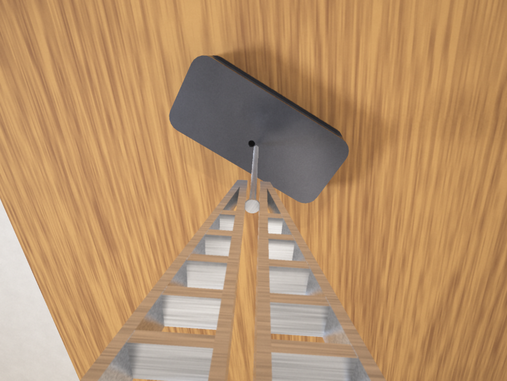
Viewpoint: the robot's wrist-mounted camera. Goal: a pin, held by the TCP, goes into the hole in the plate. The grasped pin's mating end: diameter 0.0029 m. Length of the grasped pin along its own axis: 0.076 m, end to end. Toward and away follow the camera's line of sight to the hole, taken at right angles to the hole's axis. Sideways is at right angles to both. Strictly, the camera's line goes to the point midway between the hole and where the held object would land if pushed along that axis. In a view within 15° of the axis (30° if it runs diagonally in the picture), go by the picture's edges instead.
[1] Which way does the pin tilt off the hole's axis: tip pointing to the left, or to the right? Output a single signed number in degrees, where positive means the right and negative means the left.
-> -6.1

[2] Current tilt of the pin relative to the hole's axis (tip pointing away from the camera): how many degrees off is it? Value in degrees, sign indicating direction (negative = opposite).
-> -1.3
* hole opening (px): (251, 143)
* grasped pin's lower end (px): (256, 145)
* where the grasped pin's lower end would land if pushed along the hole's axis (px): (256, 144)
